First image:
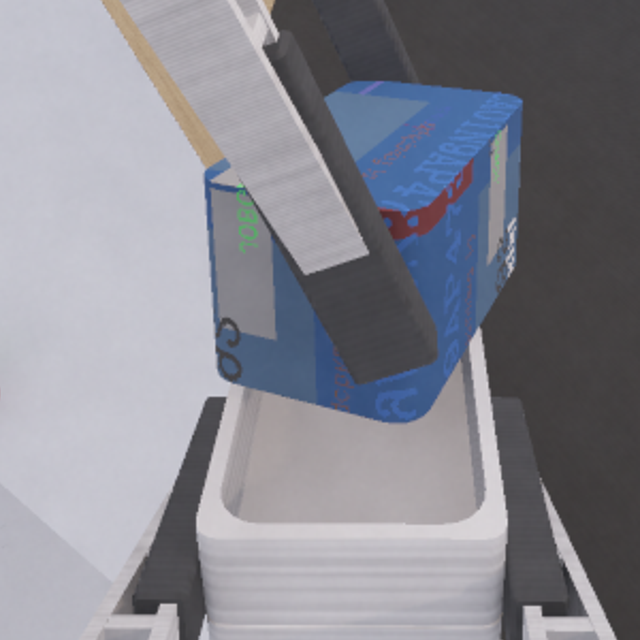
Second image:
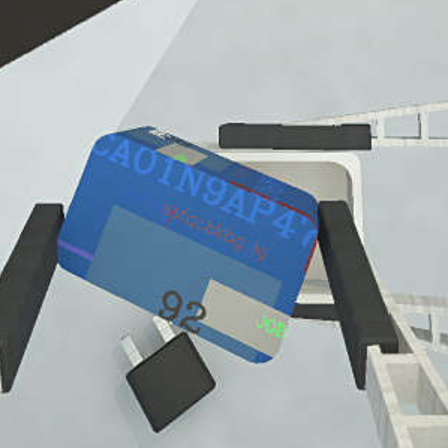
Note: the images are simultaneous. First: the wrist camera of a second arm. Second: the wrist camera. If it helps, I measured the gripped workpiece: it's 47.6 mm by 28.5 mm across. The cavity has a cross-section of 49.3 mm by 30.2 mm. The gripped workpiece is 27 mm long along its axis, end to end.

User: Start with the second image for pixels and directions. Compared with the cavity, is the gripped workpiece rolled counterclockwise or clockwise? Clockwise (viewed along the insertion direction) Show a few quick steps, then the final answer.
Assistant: Across its leading end, its midline runs from [117, 176] to [303, 259]
Matched to the cavity, that would run from [109, 213] to [309, 219]
So it's rolled about 22° clockwise
=> clockwise

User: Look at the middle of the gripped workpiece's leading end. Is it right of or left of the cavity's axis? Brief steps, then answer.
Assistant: Leading end at [206, 216], cavity at [249, 226]
Gap along the axis ≈ 3.8 mm
Pushed straight in, it lands at [208, 213]
Its miss has a component of 40.8 px left
Scale that way ≈ 4.18 px/mm
Offset = 40.8 / 4.18 = 9.8 mm
=> left

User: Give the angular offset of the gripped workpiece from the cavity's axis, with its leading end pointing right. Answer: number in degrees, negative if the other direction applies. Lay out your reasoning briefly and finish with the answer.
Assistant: Leading end at [206, 216]
20 mm back along its center line: [188, 236]
If it were straight, that would be at [197, 236]
The difference has a component of 9.2 px left
At about 4.89 px/mm, that's 9.2 / 4.89 = 1.9 mm
Its tail end leans asin(1.9 / 20) = 5° that way, so its leading end points right
=> 5

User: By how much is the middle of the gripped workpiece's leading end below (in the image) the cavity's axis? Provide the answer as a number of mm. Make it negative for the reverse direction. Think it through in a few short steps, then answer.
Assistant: Leading end at [206, 216], cavity at [249, 226]
Gap along the axis ≈ 3.8 mm
Pushed straight in, it lands at [208, 213]
Its miss has a component of 12.4 px up in the image
Scale that way ≈ 4.35 px/mm
Offset = 12.4 / 4.35 = 2.9 mm
=> -2.9

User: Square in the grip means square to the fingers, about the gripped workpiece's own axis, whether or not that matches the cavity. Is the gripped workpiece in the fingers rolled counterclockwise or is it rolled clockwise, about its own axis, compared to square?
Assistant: clockwise
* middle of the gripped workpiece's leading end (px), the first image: [382, 308]
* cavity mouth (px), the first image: [359, 374]
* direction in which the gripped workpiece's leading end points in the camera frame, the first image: [0.01, 0.96, 0.30]
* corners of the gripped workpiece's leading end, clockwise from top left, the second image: [138, 120], [324, 199], [281, 320], [95, 232]
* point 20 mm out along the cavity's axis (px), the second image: [246, 247]
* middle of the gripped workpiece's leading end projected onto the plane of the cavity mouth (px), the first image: [382, 330]
